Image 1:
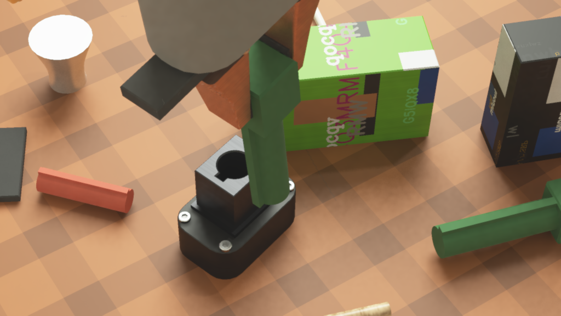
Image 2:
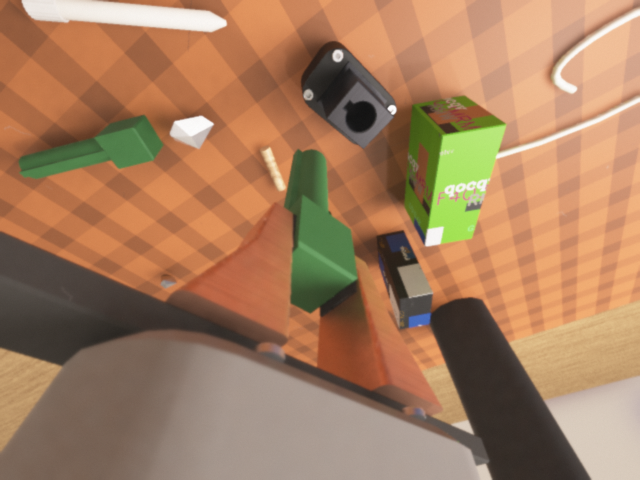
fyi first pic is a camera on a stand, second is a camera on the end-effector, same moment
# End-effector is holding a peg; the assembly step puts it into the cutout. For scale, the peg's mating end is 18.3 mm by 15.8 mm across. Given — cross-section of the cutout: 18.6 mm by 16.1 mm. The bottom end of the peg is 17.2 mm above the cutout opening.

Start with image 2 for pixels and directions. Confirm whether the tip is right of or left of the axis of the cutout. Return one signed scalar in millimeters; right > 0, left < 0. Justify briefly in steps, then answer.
Tip at (311, 163), cutout at (360, 117)
Gap along the axis ≈ 17.2 mm
Pushed straight in, it lands at (309, 149)
Its miss has a component of 58.8 px left
Scale that way ≈ 1.84 px/mm
Offset = 58.8 / 1.84 = 32.0 mm
Answer: -32.0

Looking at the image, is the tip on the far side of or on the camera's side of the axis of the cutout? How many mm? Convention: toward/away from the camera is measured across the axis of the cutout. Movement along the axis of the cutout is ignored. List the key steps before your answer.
Image 2: tip at (311, 163), cutout at (360, 117)
Image 1: tip at (271, 189), cutout at (234, 164)
Let g be the gap along the axis, d the offset away from image 2's camera, and s the offset to the right in image 2
s ≈ -32.0 mm
In image 2 it looks 5.8 mm out along the axis: 0.4 g + 0.89 d + 0.21 s = 5.8
In image 1 it looks -11.0 mm out along the axis: 0.64 g + 0.23 d + 0.73 s = -11.0
Solving: g = 17.0 mm, d = 6.4 mm
Answer: 6.4 mm to the far side

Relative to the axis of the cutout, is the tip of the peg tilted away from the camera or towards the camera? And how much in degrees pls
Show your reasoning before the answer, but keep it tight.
Tip at (311, 163)
50 mm back along its center line: (308, 217)
If it were straight, that would be at (321, 224)
The difference has a component of 10.7 px towards the camera
At about 2.01 px/mm, that's 10.7 / 2.01 = 5.3 mm
Its rear end leans asin(5.3 / 50) = 6° that way, so its tip points away from the camera
Answer: 6° away

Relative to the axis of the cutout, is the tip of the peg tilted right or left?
right

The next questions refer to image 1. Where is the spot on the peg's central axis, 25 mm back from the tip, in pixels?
(267, 156)

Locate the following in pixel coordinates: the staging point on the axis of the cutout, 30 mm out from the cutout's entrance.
(233, 120)

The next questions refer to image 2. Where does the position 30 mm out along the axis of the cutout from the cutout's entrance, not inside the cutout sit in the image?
(373, 141)

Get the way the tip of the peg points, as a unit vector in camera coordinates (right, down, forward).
[0.00, -0.62, 0.78]

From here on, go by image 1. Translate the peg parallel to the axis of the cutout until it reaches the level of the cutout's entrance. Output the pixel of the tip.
(271, 213)
